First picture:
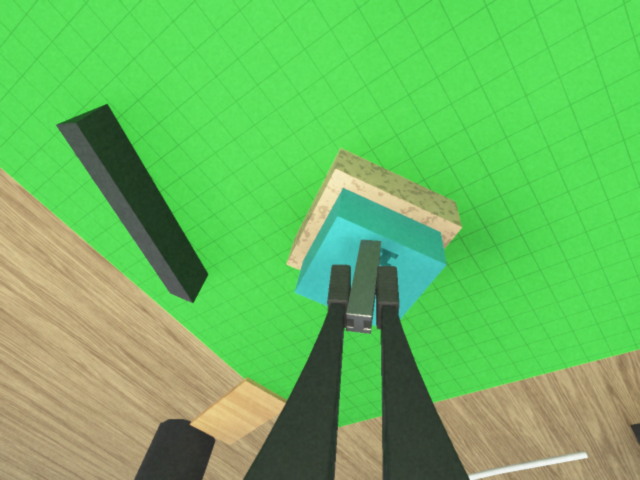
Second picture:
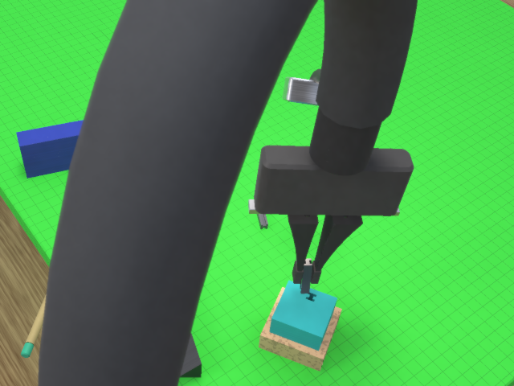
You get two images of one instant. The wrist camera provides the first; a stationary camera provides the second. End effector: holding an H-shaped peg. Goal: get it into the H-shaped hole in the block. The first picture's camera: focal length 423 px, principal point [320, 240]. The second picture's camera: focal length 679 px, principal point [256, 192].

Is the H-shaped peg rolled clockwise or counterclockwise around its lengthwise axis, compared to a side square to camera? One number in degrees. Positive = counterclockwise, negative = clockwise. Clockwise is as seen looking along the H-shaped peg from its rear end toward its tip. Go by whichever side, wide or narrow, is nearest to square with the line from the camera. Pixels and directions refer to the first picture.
6

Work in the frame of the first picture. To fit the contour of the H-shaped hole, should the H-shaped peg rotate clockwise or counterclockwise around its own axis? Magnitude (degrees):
clockwise, 26°

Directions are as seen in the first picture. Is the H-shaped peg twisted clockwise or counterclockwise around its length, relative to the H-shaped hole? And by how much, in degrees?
counterclockwise, 26°

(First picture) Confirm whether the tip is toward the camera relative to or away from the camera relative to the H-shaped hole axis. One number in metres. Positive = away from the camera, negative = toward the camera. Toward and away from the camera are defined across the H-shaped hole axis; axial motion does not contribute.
-0.0068

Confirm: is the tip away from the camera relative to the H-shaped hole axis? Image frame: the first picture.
no
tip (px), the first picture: [370, 248]
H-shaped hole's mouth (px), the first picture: [384, 258]
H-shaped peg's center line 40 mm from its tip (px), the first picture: [360, 312]
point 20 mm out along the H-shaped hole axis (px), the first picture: [384, 288]
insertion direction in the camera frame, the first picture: [0.13, -0.59, 0.80]
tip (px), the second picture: [304, 290]
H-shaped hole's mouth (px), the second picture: [311, 296]
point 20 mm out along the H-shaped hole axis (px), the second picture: [313, 285]
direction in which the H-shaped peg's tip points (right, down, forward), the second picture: [-0.02, 0.70, 0.71]
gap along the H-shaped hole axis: 0.0020 m
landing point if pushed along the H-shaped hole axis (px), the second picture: [304, 291]
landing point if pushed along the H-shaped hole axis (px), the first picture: [370, 245]
